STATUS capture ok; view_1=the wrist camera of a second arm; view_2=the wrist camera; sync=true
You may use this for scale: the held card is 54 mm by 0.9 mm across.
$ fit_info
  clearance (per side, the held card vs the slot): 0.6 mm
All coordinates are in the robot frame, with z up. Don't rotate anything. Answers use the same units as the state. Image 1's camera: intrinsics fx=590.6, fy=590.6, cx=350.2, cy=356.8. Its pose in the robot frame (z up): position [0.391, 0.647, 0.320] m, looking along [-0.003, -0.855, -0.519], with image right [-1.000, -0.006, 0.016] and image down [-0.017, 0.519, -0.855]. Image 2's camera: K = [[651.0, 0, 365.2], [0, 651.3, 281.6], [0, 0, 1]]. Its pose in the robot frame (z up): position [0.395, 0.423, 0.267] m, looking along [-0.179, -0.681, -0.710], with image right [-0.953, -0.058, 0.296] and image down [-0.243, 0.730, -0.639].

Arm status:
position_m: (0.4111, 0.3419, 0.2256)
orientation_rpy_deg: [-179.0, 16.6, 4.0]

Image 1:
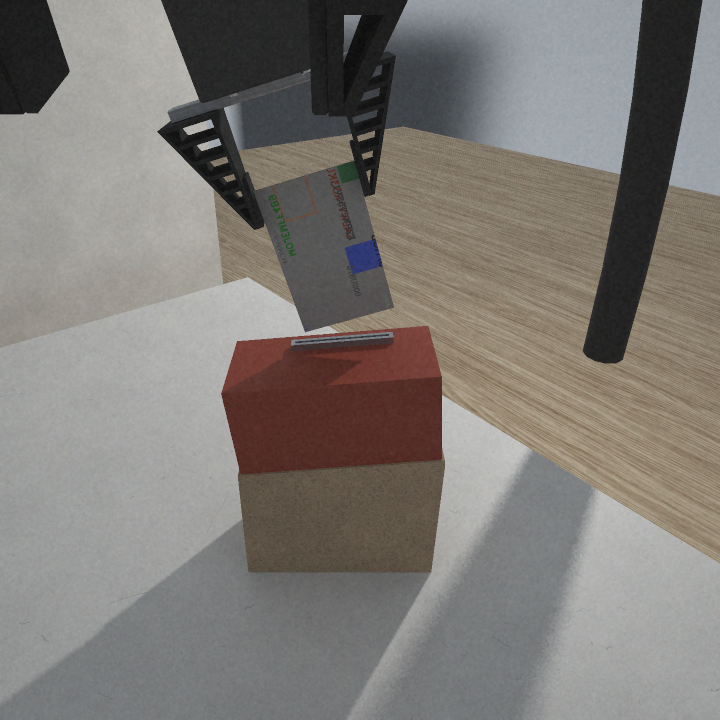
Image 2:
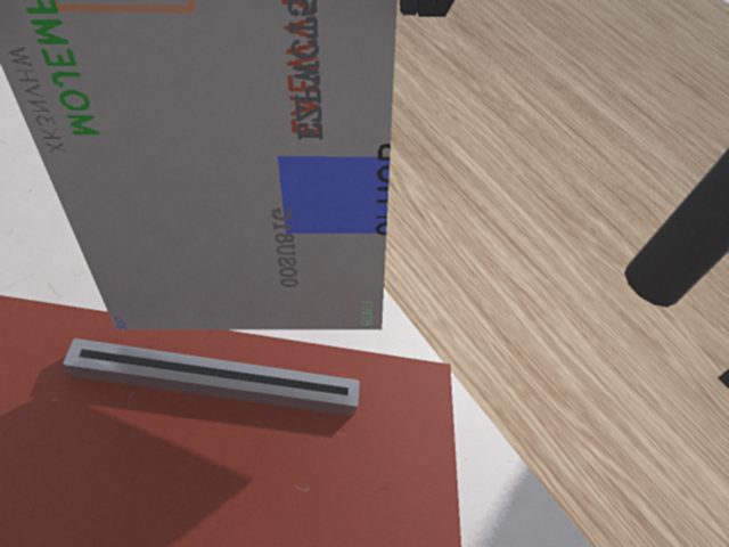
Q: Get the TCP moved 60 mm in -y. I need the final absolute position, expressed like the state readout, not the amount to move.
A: (0.4111, 0.2819, 0.2256)

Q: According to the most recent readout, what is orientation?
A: [-179.0, 16.6, 4.0]
